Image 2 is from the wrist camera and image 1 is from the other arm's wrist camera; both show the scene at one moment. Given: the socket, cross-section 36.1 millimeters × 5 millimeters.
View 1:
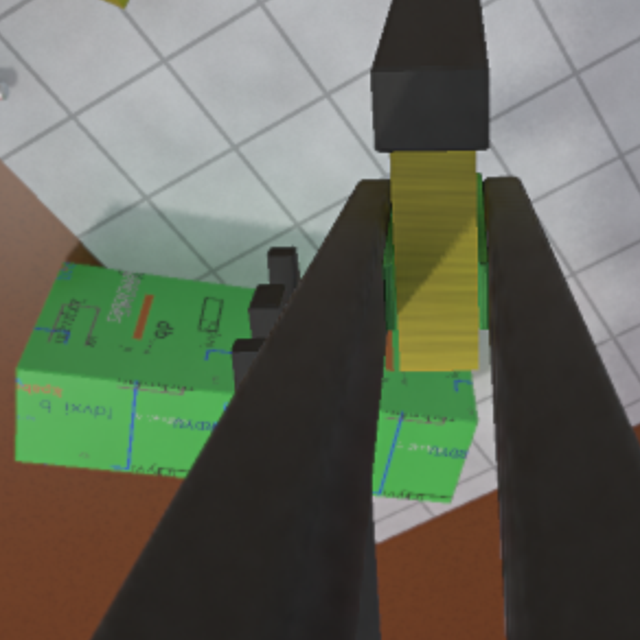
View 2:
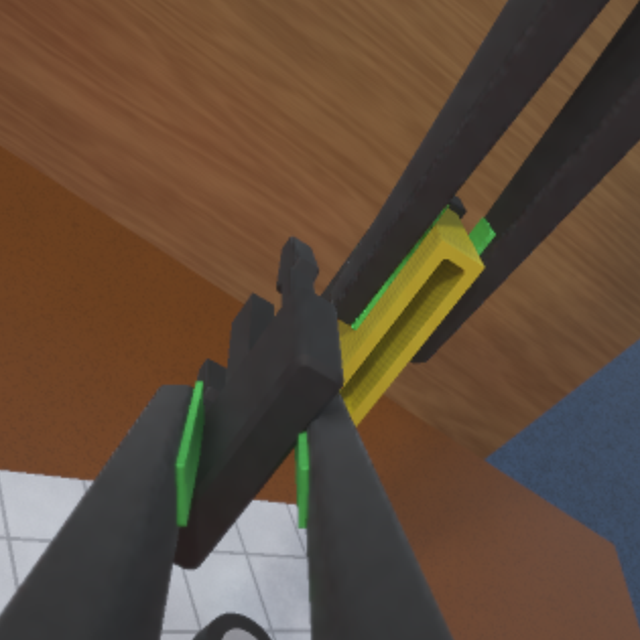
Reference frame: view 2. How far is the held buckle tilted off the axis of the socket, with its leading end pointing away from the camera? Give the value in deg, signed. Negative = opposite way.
-1
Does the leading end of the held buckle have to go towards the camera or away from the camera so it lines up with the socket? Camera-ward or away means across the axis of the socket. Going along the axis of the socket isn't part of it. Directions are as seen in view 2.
away
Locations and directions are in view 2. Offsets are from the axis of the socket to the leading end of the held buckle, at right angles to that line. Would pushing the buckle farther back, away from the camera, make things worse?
No
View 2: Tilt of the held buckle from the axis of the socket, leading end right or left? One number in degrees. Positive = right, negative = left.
1
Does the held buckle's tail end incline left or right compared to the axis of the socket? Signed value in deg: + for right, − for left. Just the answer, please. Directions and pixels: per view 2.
-1
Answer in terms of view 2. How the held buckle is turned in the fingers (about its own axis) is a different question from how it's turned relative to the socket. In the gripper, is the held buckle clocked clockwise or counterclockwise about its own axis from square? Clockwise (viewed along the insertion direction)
clockwise
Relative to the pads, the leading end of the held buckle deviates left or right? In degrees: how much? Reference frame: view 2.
0°
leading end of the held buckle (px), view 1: (266, 294)
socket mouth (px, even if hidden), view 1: (441, 292)
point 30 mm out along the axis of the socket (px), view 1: (447, 465)
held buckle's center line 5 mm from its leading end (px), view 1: (270, 322)
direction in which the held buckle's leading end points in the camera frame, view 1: [-0.02, -0.91, -0.42]
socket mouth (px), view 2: (395, 340)
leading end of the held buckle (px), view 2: (253, 312)
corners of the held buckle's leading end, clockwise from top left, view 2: (291, 234), (313, 248), (218, 382), (197, 371)
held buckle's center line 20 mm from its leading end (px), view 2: (249, 367)
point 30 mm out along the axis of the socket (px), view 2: (416, 424)
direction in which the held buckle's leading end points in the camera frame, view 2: [0.01, -0.55, 0.83]
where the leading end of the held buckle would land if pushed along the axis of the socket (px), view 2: (253, 303)
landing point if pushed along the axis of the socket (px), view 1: (264, 271)
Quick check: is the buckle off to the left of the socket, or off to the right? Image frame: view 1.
It's off to the left.
